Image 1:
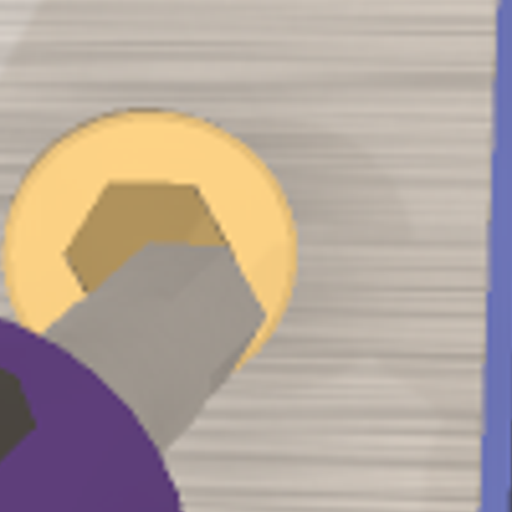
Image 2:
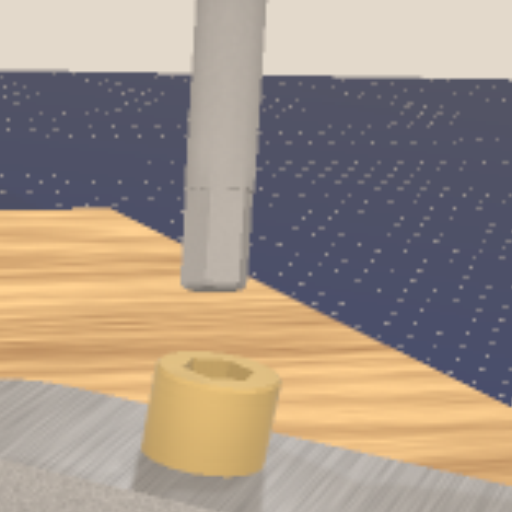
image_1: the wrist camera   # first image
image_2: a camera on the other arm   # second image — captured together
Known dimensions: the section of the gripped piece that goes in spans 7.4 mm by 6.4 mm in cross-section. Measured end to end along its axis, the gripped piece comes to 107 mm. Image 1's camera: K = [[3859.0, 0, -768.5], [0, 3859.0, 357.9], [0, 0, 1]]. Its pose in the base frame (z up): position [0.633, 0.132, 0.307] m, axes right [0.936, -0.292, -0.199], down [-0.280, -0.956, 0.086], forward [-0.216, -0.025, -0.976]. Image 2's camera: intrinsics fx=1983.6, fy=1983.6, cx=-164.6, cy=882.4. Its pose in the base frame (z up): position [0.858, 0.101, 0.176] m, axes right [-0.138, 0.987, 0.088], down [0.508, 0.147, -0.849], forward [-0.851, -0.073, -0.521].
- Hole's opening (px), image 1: (149, 256)

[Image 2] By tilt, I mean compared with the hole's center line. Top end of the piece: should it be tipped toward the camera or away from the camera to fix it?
toward

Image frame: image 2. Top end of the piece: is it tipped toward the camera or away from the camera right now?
away

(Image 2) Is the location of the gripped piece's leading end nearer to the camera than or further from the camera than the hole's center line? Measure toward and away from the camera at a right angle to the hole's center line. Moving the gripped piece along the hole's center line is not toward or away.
Nearer

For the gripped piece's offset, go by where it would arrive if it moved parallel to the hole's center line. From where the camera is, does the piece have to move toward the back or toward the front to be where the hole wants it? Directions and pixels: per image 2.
back

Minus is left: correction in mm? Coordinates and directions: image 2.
2.2 mm

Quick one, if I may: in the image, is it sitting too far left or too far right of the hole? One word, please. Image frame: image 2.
left

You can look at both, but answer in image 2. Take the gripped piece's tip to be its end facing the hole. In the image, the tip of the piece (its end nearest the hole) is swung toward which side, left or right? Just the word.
right

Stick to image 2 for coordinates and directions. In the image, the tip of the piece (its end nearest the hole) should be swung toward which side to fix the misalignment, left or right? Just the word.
left
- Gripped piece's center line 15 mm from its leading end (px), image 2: (222, 143)
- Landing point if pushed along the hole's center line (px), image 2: (198, 369)
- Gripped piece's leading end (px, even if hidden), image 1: (190, 308)
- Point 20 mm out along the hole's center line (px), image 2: (254, 182)
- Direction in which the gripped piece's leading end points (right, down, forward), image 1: [0.48, -0.27, 0.83]
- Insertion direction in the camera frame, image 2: [-0.09, 0.85, 0.52]
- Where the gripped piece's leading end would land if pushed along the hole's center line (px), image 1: (182, 294)
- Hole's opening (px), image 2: (218, 369)
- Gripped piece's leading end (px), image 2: (213, 289)
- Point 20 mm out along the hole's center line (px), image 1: (164, 283)
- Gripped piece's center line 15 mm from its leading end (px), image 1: (95, 399)
